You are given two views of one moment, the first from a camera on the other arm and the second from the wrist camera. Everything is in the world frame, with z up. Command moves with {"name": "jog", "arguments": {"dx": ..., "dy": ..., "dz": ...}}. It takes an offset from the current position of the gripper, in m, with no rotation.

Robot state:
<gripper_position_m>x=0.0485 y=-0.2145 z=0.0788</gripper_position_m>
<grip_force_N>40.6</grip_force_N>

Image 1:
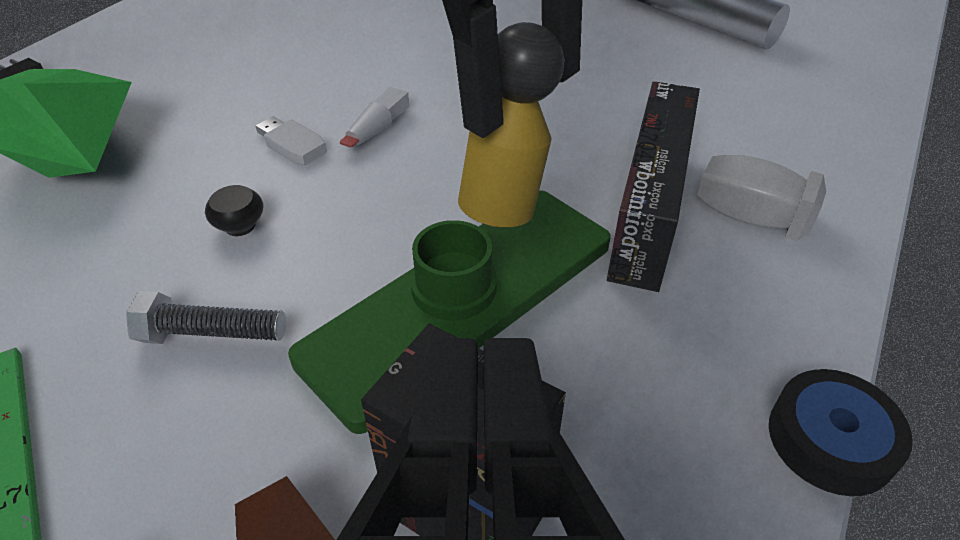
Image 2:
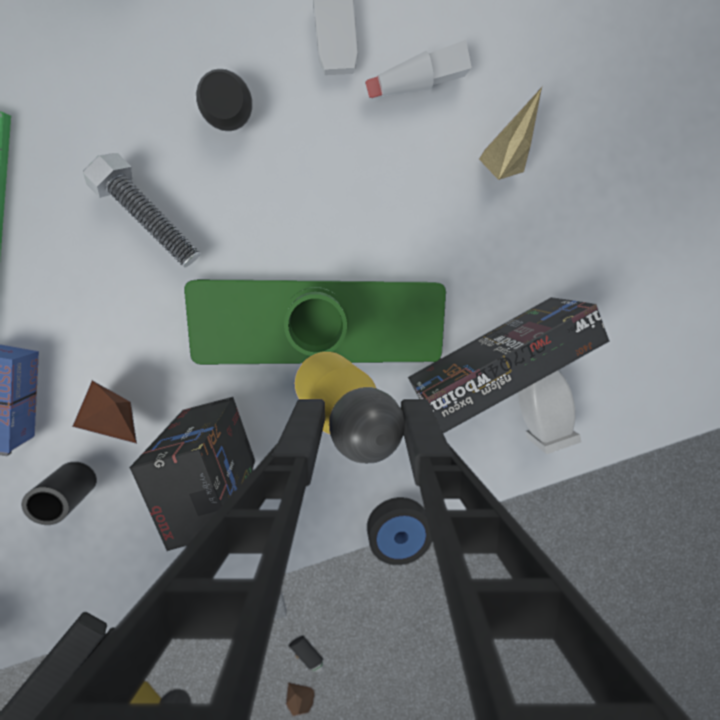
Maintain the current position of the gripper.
{"name": "jog", "arguments": {"dx": 0.0000, "dy": 0.0000, "dz": 0.0000}}
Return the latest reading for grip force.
40.6 N
